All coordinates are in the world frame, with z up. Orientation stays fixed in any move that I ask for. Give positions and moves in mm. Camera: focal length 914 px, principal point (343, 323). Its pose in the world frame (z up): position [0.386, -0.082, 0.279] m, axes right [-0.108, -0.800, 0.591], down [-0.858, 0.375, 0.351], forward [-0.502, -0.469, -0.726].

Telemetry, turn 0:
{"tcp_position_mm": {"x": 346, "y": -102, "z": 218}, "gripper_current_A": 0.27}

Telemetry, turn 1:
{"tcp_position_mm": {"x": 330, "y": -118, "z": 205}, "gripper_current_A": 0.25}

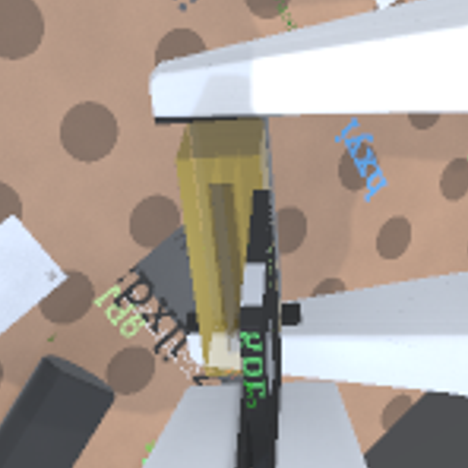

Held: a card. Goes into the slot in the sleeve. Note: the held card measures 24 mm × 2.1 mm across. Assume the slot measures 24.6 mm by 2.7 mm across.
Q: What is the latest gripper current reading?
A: 0.25 A

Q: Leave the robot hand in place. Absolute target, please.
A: {"x": 330, "y": -118, "z": 205}
